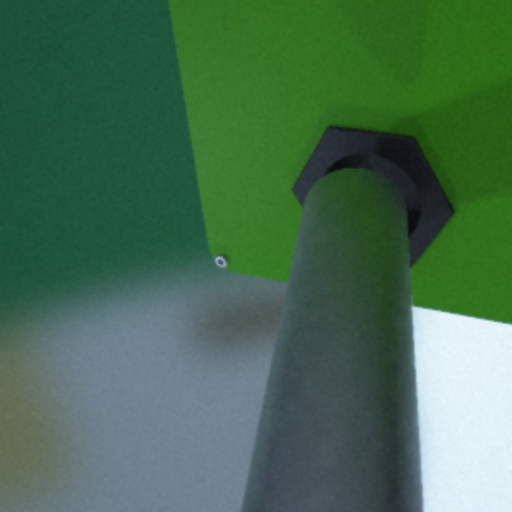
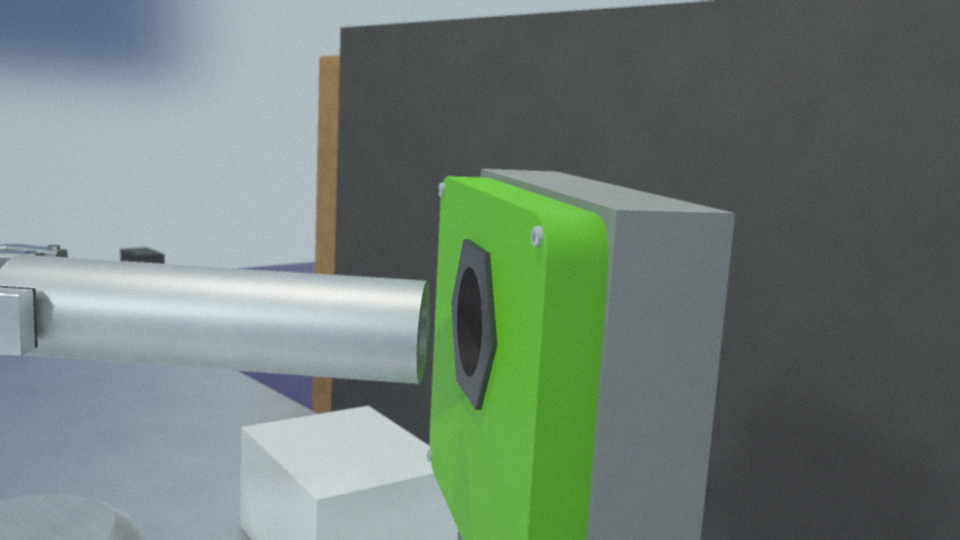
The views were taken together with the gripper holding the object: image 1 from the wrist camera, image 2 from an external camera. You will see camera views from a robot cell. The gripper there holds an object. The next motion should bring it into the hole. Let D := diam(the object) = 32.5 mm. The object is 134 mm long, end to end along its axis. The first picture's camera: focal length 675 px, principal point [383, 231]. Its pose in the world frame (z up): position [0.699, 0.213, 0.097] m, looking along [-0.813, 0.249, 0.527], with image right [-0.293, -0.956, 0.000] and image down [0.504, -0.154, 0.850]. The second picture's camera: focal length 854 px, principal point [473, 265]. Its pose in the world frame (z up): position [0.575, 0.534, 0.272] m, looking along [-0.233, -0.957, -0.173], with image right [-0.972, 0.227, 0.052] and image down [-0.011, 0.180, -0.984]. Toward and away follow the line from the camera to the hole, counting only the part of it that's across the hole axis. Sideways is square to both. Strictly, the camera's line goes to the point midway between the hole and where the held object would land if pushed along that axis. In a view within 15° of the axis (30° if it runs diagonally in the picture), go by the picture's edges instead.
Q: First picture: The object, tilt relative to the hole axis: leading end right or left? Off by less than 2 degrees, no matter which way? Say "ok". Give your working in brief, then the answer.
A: Leading end at [354, 214]
50 mm back along its center line: [347, 316]
If it were straight, that would be at [289, 310]
The difference has a component of 50.7 px right
At about 3.99 px/mm, that's 50.7 / 3.99 = 12.7 mm
Its back end leans asin(12.7 / 50) = 15° that way, so its leading end points left
Final answer: Left
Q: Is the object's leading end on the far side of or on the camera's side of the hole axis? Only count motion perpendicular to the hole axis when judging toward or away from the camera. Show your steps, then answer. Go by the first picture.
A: The first picture: leading end at [354, 214], hole at [369, 202]
The second picture: leading end at [423, 332], hole at [468, 321]
Let g be the gap along the axis, d the offset away from the first picture's camera, and s the offset to the right in the first picture
s ≈ -1.7 mm
In the first picture it looks 5.8 mm out along the axis: 0.56 g + 0.83 d + 0.01 s = 5.8
In the second picture it looks 14.4 mm out along the axis: 0.97 g - 0.16 d + 0.16 s = 14.4
Solving: g = 14.7 mm, d = -2.9 mm
Final answer: Camera's side
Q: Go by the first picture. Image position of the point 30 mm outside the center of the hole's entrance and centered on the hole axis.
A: [338, 249]
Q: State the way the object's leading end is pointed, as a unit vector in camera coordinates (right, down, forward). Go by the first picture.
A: [0.00, -0.53, 0.85]
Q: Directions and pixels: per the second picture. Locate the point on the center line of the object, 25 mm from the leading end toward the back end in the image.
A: [345, 326]
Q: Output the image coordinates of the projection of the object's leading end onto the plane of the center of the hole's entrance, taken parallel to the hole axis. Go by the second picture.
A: [468, 331]
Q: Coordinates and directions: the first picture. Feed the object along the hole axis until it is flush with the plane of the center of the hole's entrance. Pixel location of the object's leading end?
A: [369, 193]
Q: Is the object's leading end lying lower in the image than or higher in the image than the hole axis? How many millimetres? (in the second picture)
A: 3.2 mm lower
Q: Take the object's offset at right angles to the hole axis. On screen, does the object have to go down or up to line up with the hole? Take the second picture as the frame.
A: Up
